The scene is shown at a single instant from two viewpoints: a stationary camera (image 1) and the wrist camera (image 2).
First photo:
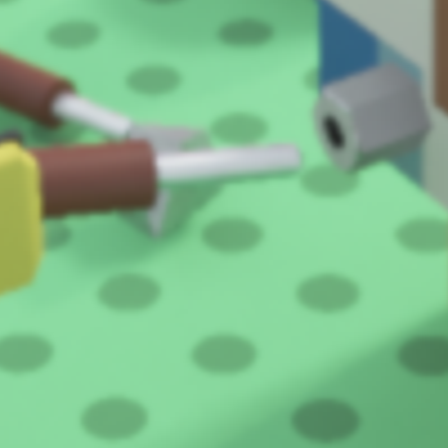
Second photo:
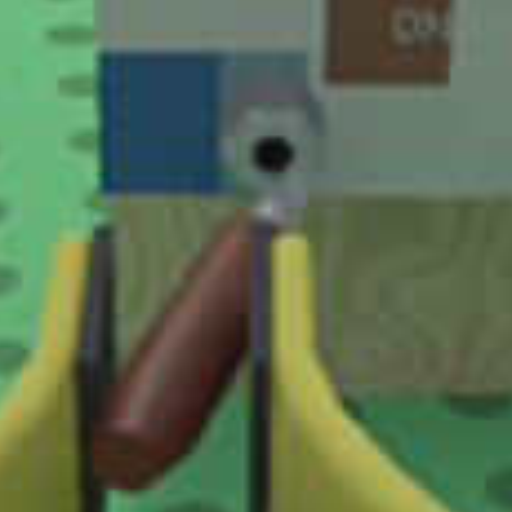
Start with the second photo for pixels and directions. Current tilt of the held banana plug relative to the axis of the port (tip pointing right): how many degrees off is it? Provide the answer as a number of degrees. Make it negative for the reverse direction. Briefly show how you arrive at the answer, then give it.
Tip at (290, 188)
50 mm back along its center line: (159, 407)
If it were straight, that would be at (297, 498)
The difference has a component of 136.5 px left
At about 13.17 px/mm, that's 136.5 / 13.17 = 10.4 mm
Its tail end leans asin(10.4 / 50) = 12° that way, so its tip points right
Answer: 12

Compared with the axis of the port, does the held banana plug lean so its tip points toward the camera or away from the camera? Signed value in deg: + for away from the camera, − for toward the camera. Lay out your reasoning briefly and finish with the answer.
Tip at (290, 188)
50 mm back along its center line: (159, 407)
If it were straight, that would be at (297, 498)
The difference has a component of 80.5 px toward the camera
At about 10.51 px/mm, that's 80.5 / 10.51 = 7.7 mm
Its tail end leans asin(7.7 / 50) = 9° that way, so its tip points away from the camera
Answer: 9

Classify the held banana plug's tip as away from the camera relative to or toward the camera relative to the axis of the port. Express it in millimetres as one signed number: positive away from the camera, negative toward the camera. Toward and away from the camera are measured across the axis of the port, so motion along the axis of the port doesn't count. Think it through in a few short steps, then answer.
The second photo: tip at (290, 188), port at (272, 154)
The first photo: tip at (298, 159), port at (334, 132)
Let g be the gap along the axis, d the offset away from the second photo's camera, and s the offset to the right in the second photo
s ≈ 1.7 mm
In the second photo it looks 3.3 mm out along the axis: 0.47 g + 0.88 d - 0.01 s = 3.3
In the first photo it looks 4.9 mm out along the axis: 0.89 g + 0.28 d - 0.37 s = 4.9
Solving: g = 6.0 mm, d = 0.5 mm
Answer: 0.5
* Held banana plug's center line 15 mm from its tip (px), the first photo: (172, 171)
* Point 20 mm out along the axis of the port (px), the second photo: (273, 257)
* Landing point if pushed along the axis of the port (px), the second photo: (289, 158)
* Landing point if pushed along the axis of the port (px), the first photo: (342, 142)

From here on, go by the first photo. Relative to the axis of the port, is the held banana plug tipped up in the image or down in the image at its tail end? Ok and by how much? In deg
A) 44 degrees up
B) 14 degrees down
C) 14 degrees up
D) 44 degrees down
C

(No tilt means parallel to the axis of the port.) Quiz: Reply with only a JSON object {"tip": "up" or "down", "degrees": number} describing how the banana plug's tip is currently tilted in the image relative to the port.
{"tip": "down", "degrees": 14}
